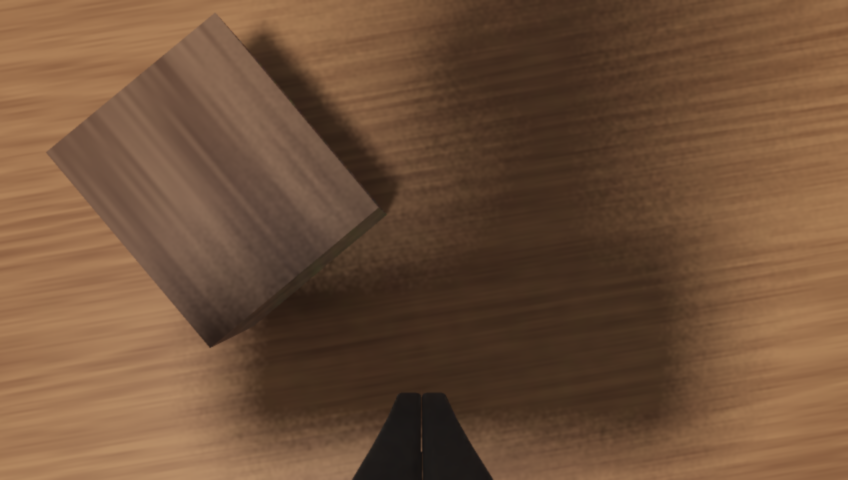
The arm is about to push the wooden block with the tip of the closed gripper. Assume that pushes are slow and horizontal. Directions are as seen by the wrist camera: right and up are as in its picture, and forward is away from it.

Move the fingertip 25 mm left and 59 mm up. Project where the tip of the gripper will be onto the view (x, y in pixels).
[323, 171]

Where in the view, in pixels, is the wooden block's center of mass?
[236, 187]

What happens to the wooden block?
It slides, and turns counterclockwise by about 25° (seen from above).
